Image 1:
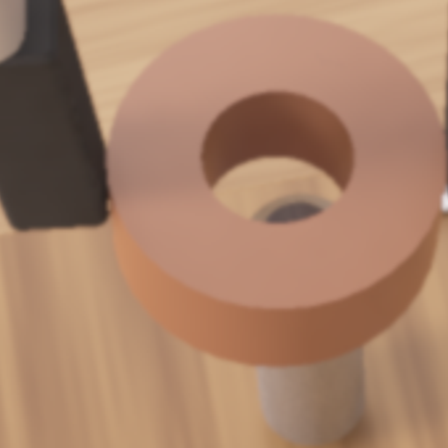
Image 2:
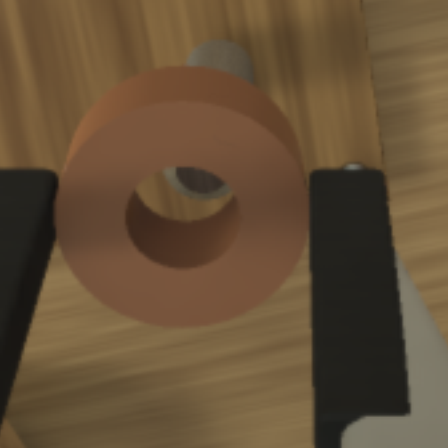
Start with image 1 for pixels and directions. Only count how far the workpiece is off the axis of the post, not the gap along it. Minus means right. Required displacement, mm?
-1.9 mm
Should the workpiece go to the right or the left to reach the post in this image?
The right
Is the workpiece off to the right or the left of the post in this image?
The left
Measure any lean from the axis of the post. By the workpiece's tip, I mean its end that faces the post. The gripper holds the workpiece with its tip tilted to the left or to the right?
The tip is tilted to the left.
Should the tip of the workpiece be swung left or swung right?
It should be swung right.
